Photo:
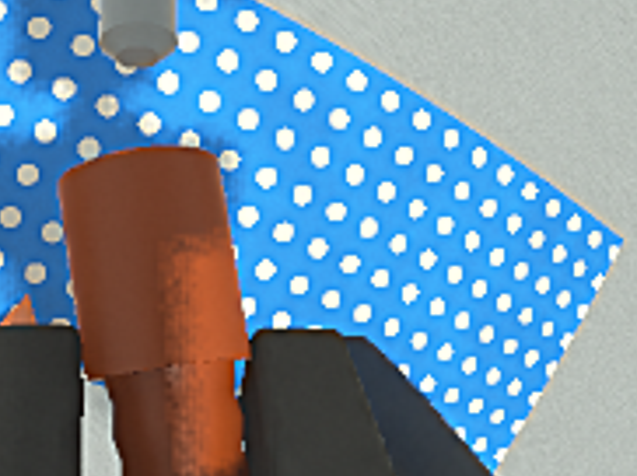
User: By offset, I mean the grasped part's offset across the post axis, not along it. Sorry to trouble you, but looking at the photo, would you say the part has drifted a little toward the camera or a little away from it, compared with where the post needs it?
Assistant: away
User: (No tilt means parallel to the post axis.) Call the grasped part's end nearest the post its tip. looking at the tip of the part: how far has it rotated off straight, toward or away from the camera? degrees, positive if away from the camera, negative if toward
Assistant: -8°
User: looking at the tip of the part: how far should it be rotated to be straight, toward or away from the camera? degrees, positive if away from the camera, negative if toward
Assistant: +8°
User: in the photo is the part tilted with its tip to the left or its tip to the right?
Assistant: left
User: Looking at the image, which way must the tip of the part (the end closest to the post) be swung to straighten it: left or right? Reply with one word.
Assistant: right
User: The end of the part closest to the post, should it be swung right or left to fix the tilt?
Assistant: It should be swung right.
